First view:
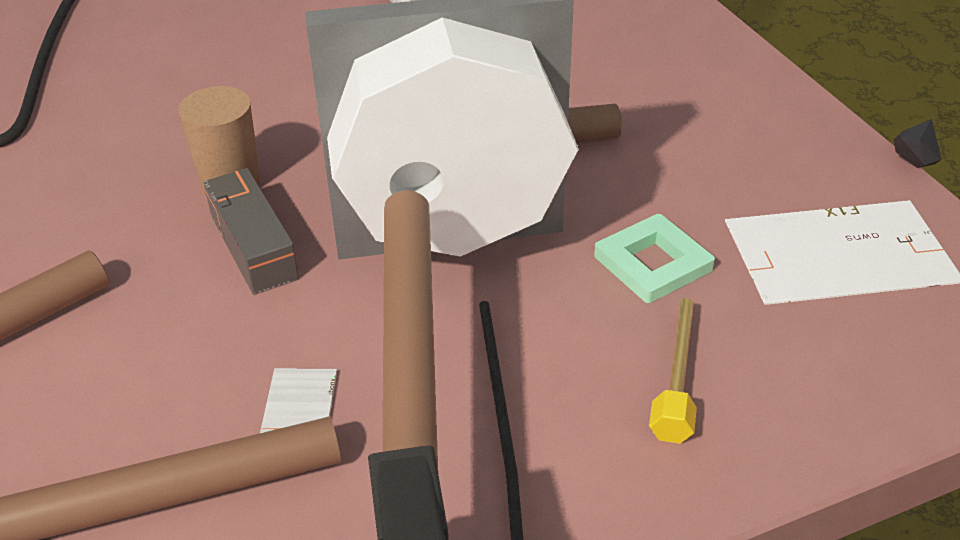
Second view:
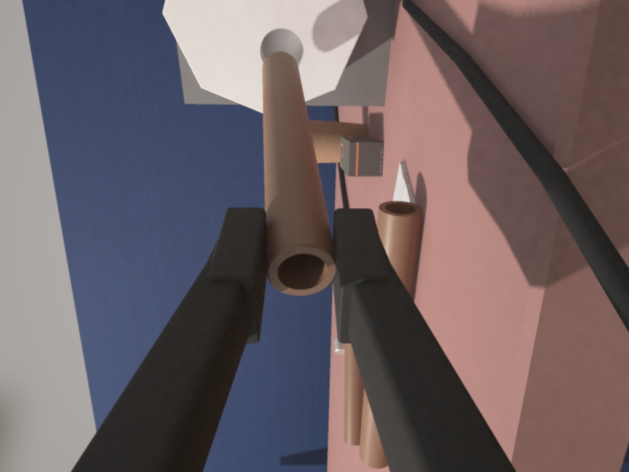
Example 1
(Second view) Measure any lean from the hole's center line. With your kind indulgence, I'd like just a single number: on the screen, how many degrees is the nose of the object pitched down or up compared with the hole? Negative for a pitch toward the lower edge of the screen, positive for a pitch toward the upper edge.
+7°
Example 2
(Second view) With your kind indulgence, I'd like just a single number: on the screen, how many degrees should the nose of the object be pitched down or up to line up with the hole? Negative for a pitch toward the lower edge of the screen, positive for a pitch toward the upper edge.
-7°
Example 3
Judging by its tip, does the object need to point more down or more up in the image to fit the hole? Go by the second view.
down
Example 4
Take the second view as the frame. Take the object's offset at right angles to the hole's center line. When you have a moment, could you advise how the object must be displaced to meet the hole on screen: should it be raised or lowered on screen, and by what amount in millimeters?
Raised, 5.4 mm
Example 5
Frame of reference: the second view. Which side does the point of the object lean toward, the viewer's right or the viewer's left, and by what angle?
The viewer's left, 4°
